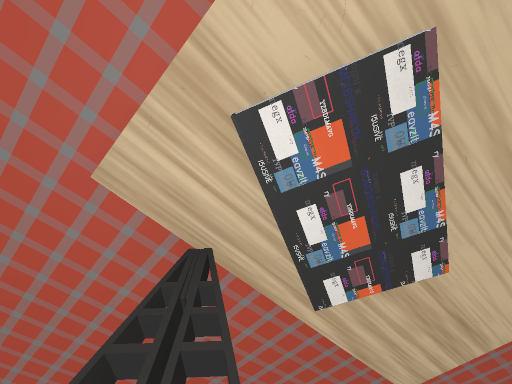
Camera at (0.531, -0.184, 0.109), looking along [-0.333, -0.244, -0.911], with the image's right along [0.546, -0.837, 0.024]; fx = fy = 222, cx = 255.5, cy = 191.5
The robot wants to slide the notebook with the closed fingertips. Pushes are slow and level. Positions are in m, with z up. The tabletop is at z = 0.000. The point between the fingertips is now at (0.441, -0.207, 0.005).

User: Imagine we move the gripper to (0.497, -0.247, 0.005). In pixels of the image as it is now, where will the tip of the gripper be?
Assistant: (314, 217)

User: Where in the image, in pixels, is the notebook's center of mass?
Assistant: (354, 203)

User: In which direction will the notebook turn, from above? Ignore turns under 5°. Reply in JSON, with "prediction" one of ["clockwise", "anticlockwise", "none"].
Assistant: {"prediction": "none"}

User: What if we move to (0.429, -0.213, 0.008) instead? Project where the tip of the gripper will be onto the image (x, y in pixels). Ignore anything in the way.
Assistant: (198, 276)
